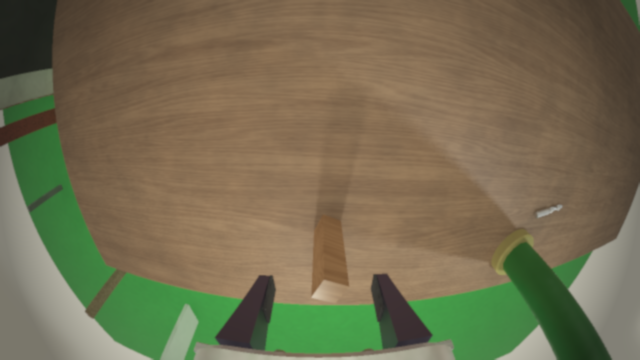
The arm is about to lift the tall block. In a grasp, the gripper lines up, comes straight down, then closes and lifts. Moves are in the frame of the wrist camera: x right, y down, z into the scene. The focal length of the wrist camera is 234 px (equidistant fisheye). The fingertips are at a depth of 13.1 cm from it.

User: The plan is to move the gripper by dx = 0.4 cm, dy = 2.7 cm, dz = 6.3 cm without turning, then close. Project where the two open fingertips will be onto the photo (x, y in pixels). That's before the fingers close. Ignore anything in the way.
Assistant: [293, 279] and [359, 278]

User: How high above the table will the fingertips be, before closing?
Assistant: 8.8 cm

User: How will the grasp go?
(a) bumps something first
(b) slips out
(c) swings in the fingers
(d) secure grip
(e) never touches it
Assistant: d
